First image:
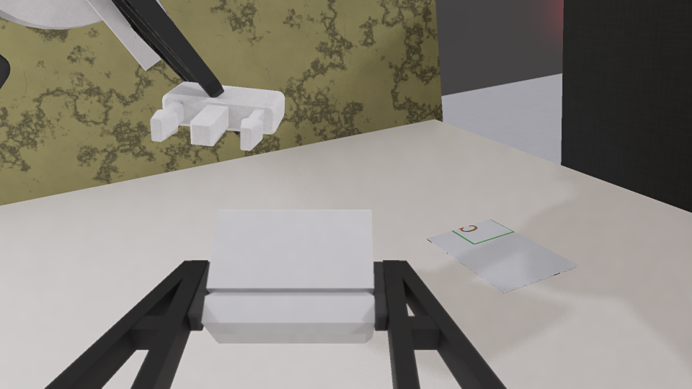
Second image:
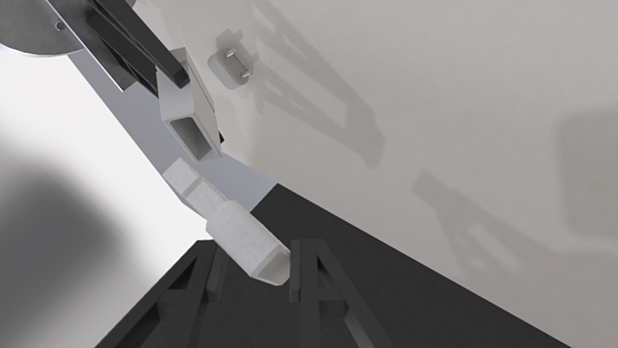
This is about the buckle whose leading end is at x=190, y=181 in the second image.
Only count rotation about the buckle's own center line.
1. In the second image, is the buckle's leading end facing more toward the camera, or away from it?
Away
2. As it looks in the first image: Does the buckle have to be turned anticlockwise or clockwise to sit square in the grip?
Anticlockwise
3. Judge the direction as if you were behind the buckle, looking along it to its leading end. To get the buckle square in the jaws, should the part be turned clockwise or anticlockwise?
Clockwise
